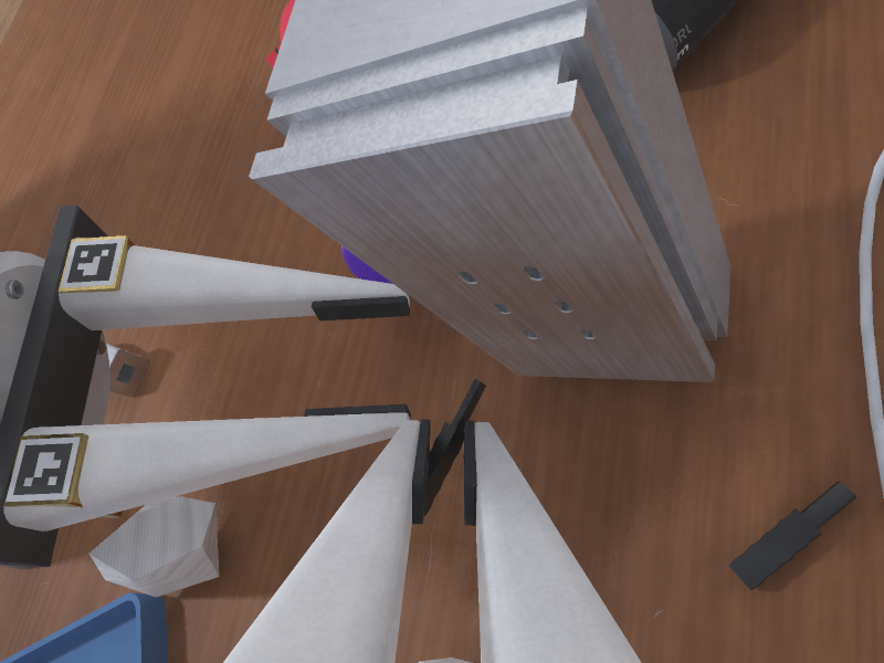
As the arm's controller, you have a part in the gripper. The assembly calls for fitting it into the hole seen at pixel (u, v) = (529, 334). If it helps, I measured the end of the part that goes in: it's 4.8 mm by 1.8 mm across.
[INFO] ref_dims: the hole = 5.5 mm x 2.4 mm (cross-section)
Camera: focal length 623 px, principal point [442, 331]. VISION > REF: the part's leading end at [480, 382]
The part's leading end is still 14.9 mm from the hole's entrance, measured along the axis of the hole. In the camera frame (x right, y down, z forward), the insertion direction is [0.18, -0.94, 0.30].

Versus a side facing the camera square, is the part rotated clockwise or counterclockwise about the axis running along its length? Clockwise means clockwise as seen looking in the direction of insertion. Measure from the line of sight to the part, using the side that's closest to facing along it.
Counterclockwise
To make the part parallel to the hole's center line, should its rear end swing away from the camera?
No
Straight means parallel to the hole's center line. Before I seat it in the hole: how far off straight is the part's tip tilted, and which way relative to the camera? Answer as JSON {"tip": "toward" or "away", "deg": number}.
{"tip": "toward", "deg": 9}
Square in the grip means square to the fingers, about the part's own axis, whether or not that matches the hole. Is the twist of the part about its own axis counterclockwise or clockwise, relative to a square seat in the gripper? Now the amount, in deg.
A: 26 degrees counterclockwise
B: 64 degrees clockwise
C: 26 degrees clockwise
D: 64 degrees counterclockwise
A
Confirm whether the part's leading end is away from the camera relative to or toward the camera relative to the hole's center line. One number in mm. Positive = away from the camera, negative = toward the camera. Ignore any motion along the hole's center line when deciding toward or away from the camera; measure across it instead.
-6
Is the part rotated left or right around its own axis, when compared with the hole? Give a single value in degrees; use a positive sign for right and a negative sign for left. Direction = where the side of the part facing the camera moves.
7
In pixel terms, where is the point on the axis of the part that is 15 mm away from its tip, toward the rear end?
[449, 443]
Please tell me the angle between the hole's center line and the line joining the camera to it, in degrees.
71
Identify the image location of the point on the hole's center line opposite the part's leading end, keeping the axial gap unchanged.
[520, 395]
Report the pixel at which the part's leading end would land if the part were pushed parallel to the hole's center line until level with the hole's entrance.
[491, 319]
